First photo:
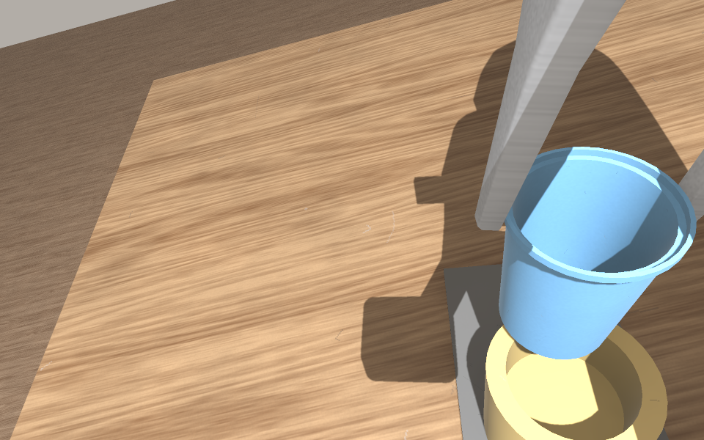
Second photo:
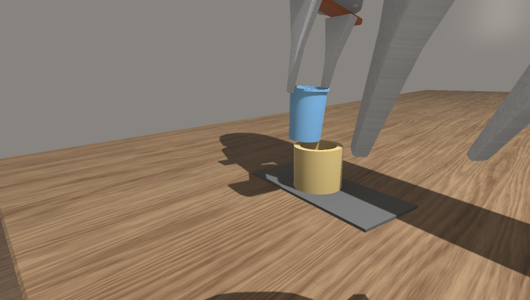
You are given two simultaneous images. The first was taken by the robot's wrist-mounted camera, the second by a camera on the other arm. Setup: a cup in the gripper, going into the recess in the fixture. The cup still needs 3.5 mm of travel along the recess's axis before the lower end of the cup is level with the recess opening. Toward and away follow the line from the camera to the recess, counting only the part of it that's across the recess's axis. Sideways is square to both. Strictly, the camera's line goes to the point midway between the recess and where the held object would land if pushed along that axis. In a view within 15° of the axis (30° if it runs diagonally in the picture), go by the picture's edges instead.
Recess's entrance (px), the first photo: (570, 375)
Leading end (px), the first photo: (551, 310)
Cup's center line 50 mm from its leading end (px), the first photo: (592, 205)
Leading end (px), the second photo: (304, 138)
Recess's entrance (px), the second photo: (318, 145)
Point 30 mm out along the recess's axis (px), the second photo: (319, 114)
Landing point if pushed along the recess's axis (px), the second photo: (304, 141)
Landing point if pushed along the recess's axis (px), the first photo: (550, 316)
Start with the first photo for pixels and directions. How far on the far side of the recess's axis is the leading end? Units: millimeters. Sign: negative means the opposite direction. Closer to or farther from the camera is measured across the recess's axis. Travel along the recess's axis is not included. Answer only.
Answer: +17.1
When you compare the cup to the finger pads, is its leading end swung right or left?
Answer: Right
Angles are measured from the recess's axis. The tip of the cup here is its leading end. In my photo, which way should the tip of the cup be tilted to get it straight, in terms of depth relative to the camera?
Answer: Toward the camera
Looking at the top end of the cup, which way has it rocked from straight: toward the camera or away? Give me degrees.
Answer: Toward the camera, 3°
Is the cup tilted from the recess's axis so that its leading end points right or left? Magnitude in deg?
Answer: Left, 4°
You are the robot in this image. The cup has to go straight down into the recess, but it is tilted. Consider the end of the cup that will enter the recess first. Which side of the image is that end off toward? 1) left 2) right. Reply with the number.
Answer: 1
